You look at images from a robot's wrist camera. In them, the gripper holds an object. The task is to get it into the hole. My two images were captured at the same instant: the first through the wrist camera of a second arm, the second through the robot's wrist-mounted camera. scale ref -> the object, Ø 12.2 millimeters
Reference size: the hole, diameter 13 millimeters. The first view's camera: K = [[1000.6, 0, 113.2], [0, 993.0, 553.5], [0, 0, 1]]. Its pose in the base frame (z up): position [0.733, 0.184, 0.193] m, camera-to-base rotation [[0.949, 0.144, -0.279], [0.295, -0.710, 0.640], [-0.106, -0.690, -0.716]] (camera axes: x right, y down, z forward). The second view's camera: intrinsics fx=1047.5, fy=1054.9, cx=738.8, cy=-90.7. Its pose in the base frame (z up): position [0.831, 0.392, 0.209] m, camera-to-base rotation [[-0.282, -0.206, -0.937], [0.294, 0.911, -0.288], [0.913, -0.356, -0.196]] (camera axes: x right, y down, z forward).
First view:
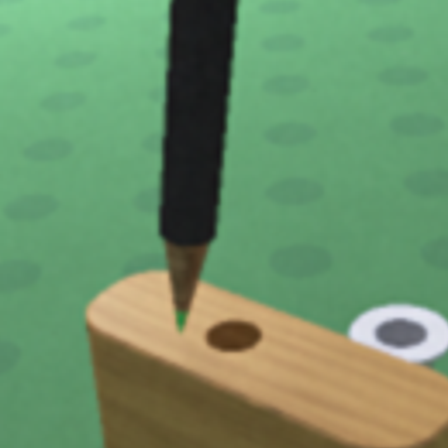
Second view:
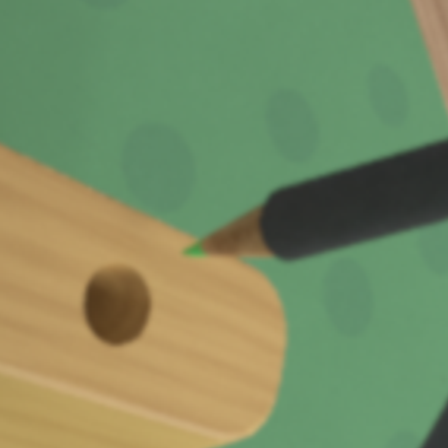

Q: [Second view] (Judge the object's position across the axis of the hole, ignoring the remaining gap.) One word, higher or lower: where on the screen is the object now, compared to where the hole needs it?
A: higher
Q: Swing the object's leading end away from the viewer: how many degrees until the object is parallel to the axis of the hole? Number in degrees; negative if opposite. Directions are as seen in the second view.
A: -6.7
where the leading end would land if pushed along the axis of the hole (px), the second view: (165, 259)
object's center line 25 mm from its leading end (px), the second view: (296, 221)
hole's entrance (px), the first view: (233, 336)
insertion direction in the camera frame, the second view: [-0.91, 0.36, 0.20]
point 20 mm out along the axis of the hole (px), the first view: (231, 256)
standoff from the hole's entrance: 4.1 mm
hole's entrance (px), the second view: (118, 303)
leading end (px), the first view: (180, 331)
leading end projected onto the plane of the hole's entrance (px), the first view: (181, 346)
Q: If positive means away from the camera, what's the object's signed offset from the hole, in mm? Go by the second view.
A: +11.4 mm
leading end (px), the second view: (184, 252)
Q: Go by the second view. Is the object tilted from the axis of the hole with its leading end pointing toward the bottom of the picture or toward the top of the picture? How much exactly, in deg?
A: 3.3 degrees up
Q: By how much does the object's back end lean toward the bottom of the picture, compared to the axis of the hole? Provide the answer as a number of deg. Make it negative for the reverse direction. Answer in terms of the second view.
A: 3.3
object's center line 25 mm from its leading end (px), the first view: (188, 225)
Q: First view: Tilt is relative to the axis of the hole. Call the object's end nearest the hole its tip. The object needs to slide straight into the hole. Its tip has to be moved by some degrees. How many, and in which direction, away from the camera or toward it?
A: 2.6 degrees, away from the camera.
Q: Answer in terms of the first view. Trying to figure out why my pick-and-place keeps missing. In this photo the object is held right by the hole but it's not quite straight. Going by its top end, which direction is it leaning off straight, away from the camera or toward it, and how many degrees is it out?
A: Away from the camera, 2.6°
